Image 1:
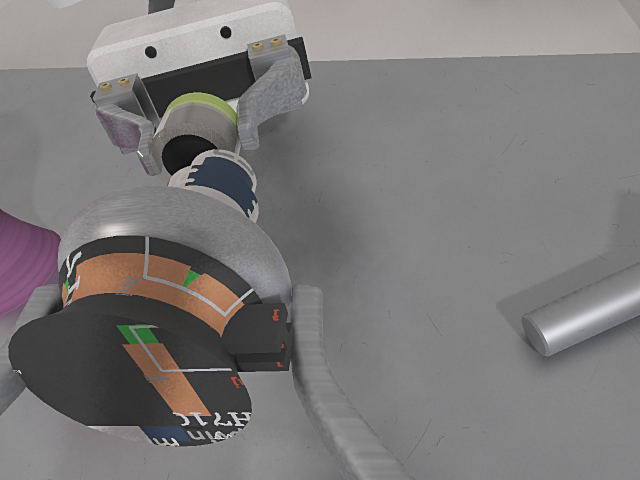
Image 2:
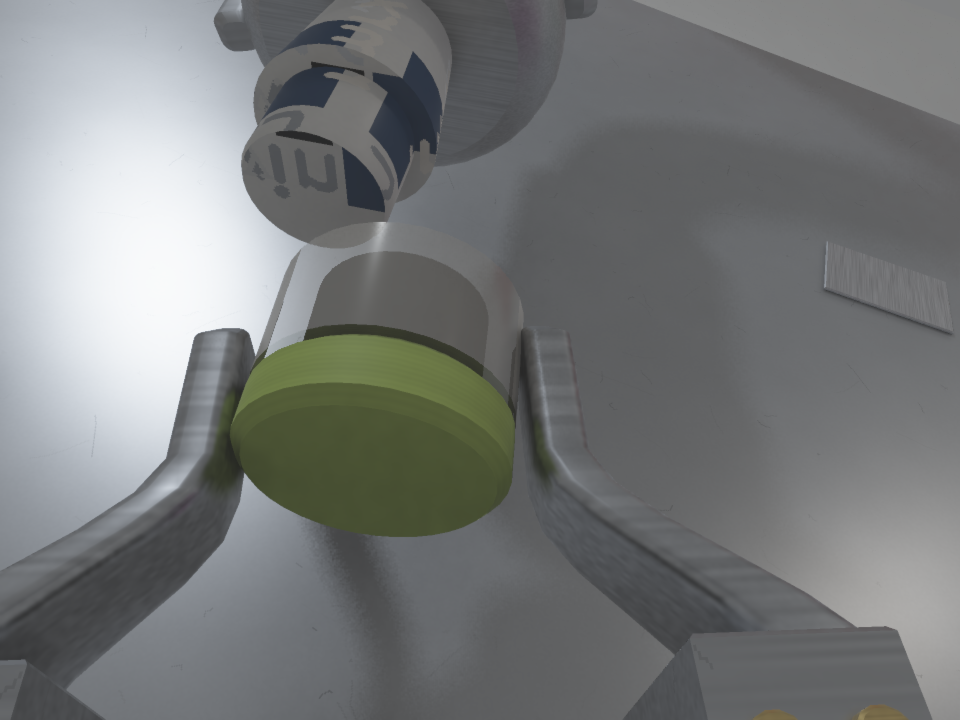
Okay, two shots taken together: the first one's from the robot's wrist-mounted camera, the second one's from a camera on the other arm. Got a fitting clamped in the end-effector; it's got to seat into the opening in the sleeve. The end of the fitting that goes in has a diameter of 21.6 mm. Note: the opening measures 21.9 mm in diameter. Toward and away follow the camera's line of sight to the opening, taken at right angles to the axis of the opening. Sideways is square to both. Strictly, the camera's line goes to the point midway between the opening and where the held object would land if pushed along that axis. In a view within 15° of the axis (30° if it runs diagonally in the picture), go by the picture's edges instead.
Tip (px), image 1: (224, 176)
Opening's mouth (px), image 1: (192, 161)
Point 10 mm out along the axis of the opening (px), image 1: (187, 177)
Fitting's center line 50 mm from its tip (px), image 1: (173, 293)
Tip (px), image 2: (313, 193)
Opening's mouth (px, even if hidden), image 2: (403, 314)
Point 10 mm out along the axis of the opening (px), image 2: (414, 259)
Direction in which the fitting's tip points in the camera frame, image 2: [-0.20, 0.78, -0.60]
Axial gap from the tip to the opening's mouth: 18 mm
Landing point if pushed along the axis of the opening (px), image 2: (281, 285)
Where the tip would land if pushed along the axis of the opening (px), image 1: (231, 146)
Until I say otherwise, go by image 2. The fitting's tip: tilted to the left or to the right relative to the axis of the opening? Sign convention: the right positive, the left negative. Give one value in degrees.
-6
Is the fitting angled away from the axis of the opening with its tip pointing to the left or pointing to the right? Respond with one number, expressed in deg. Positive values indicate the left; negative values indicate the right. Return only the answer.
+6
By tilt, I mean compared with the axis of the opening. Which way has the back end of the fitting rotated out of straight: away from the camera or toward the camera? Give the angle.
Toward the camera, 3°
